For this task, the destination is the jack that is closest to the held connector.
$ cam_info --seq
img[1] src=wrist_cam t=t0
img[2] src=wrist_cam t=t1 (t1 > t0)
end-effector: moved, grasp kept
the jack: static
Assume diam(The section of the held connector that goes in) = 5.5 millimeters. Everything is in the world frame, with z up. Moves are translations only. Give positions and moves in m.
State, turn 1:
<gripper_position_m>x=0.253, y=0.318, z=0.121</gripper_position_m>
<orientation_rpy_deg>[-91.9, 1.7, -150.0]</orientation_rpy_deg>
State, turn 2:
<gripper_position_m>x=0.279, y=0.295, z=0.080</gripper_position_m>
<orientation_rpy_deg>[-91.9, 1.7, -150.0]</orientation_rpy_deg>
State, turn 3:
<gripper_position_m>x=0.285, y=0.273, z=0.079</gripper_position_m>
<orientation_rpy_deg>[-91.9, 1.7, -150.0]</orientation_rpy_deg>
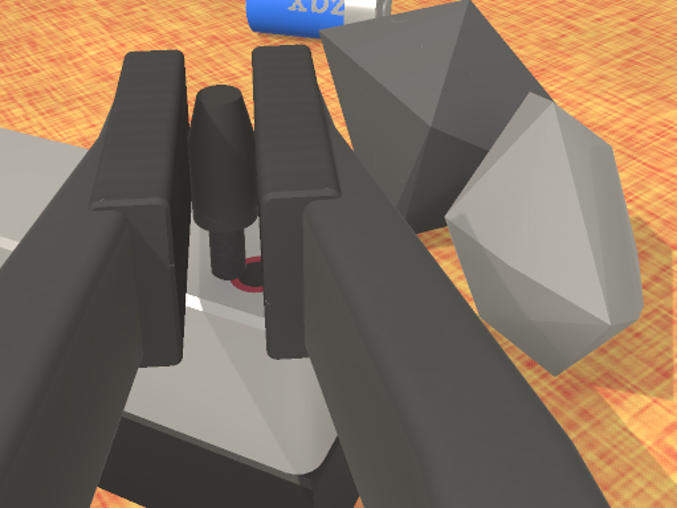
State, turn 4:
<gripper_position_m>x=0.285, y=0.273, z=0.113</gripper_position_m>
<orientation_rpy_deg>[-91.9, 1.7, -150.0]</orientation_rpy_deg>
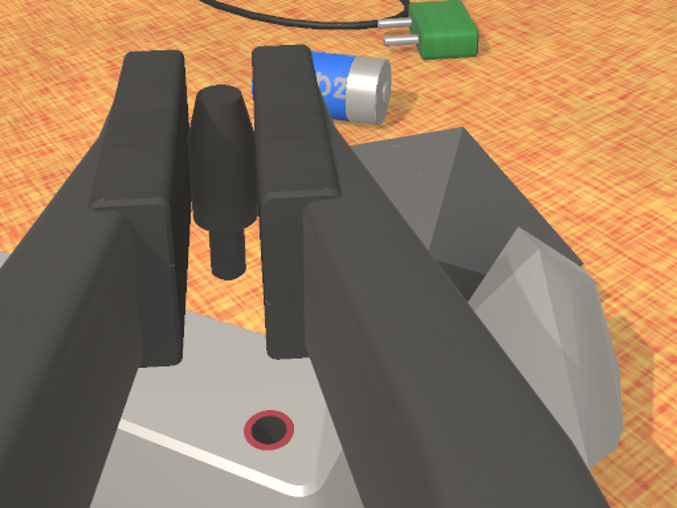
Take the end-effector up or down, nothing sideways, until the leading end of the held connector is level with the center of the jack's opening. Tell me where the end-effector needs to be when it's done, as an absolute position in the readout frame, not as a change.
x=0.285, y=0.273, z=0.079

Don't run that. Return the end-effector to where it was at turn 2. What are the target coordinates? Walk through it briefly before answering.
Now at x=0.285, y=0.273, z=0.113
Move by x=-0.006, y=0.022, z=-0.033
x: 0.285 - 0.006 = 0.279
y: 0.273 + 0.022 = 0.295
z: 0.113 - 0.033 = 0.080
So: x=0.279, y=0.295, z=0.080
